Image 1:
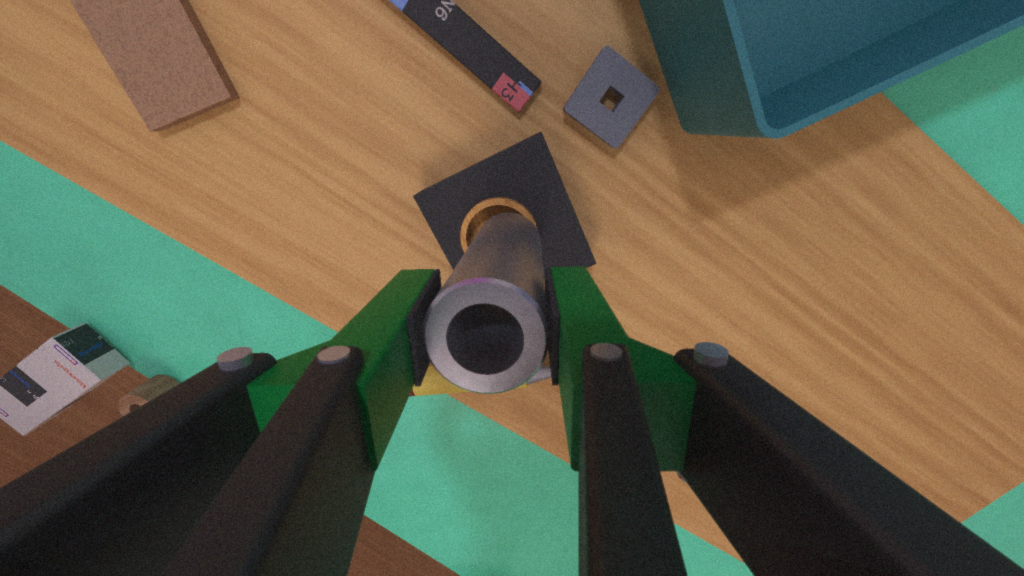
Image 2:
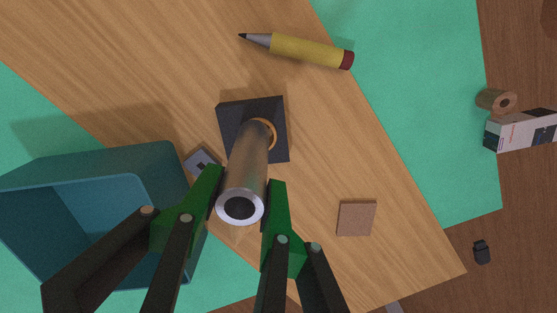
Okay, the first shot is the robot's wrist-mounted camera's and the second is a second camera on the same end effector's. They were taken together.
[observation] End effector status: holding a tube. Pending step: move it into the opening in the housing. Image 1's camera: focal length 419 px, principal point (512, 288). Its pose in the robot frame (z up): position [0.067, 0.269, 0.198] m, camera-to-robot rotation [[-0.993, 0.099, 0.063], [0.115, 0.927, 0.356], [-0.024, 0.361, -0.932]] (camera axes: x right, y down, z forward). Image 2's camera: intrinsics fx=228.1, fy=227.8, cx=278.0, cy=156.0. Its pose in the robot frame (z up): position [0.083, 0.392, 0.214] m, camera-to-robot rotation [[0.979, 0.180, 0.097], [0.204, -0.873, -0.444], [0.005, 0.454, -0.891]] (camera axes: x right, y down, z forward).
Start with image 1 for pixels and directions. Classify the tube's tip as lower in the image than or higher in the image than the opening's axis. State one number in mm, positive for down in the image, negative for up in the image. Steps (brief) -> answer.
Tip at (508, 244), opening at (499, 238)
Gap along the axis ≈ 1.8 mm
Pushed straight in, it lands at (509, 243)
Its miss has a component of 5.2 px down in the image
Scale that way ≈ 2.26 px/mm
Offset = 5.2 / 2.26 = 2.3 mm
Final answer: +2.3

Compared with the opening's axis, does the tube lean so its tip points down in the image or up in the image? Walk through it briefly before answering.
Tip at (508, 244)
50 mm back along its center line: (500, 278)
If it were straight, that would be at (504, 286)
The difference has a component of 7.4 px up in the image
At about 2.97 px/mm, that's 7.4 / 2.97 = 2.5 mm
Its tail end leans asin(2.5 / 50) = 3° that way, so its tip points down in the image
Final answer: down

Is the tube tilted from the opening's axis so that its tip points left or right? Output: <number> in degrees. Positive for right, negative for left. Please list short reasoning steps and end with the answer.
Tip at (508, 244)
50 mm back along its center line: (500, 278)
If it were straight, that would be at (504, 286)
The difference has a component of 3.7 px left
At about 3.17 px/mm, that's 3.7 / 3.17 = 1.2 mm
Its tail end leans asin(1.2 / 50) = 1° that way, so its tip points right
Final answer: +1
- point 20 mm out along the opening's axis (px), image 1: (496, 251)
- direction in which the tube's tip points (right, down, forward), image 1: [0.05, -0.31, 0.95]
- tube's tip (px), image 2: (254, 134)
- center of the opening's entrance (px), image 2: (258, 136)
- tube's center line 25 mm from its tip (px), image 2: (251, 147)
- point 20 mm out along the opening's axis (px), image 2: (256, 146)
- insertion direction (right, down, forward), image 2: [0.00, -0.45, 0.89]
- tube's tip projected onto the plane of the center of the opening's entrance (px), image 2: (254, 133)

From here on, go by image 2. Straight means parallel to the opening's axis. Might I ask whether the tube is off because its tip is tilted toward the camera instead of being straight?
Yes

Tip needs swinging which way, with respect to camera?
Away from the camera.
